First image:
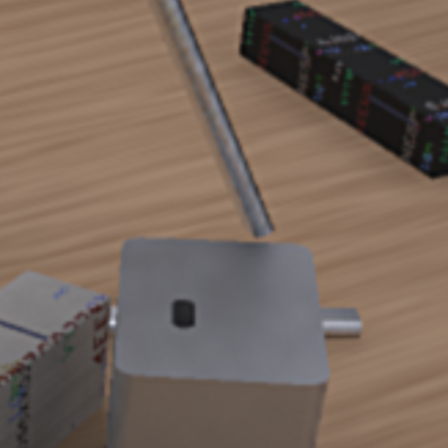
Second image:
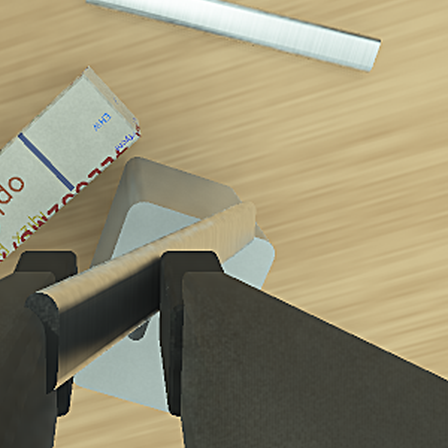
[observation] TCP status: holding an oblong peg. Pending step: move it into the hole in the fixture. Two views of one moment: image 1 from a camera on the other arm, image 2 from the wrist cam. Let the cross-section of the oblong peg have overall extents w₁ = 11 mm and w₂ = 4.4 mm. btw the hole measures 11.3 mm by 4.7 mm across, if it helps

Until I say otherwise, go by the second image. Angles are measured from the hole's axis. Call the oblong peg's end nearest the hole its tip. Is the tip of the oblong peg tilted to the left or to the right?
The tip is tilted to the right.

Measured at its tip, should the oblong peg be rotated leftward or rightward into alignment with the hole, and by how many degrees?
Leftward, 22°

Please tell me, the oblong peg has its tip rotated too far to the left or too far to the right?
Too far to the right.

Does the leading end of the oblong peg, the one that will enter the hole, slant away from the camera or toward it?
away

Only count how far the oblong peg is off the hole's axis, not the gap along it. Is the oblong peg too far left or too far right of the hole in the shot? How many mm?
Right, 32.7 mm

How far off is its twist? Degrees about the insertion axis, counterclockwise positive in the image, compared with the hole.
+19

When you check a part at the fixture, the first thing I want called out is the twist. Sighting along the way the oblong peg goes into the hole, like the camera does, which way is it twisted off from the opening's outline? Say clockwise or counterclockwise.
counterclockwise

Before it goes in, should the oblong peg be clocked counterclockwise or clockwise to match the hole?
clockwise

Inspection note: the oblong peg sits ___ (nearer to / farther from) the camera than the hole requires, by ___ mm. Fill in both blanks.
Nearer to, 19.2 mm

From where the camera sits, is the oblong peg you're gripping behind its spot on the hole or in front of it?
In front

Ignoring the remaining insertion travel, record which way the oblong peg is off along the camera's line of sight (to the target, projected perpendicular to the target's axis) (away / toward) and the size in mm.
Toward, 19.2 mm
